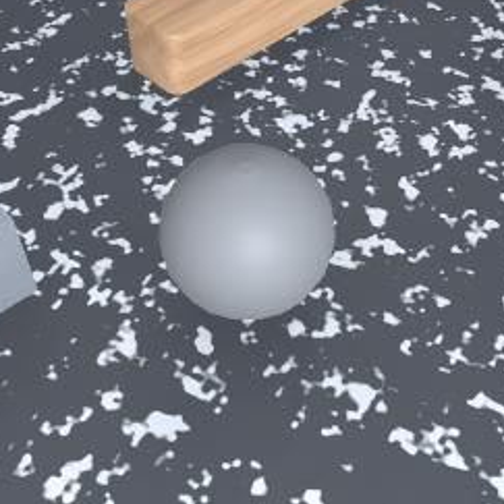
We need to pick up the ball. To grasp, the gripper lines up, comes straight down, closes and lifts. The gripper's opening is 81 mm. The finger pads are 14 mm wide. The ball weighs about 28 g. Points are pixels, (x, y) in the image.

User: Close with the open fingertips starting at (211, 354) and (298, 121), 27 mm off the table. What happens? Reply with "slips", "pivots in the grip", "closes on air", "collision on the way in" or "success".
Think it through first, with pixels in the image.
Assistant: Way in: clear.
The fingers overlap it by 17 mm from their tips.
Width at the pads: 42 mm
Once gripped, the pads press on it about 10° from head-on.
Weight: about 28 g
Center of mass: (246, 232), 4 mm horizontally from the middle of where it's gripped
The pads can hold that.
Answer: success
